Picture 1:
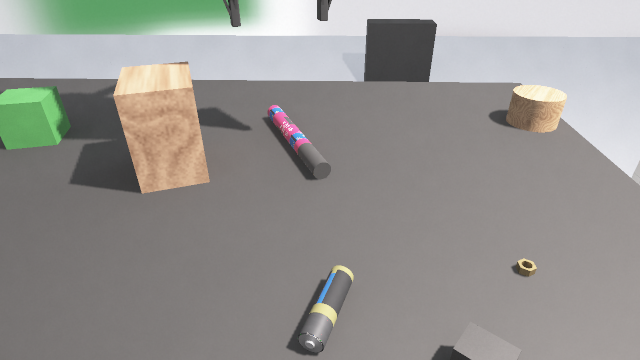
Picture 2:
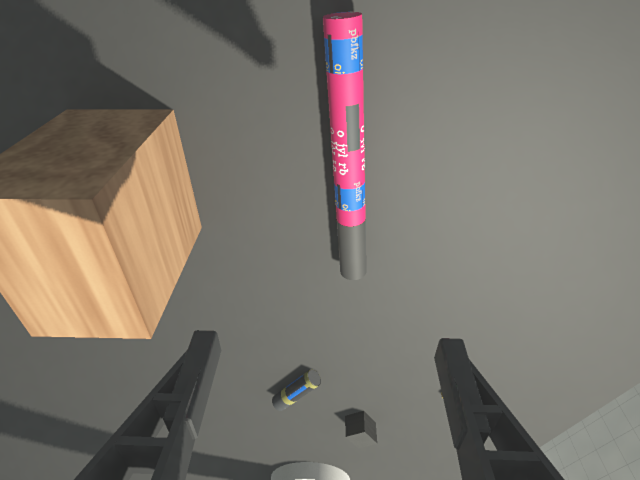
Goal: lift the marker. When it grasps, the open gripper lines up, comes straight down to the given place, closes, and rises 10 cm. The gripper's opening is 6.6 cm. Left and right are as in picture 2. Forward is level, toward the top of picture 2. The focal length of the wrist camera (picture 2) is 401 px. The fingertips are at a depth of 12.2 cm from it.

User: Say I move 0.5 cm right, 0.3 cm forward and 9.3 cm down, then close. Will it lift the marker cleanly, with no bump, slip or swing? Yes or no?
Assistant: No
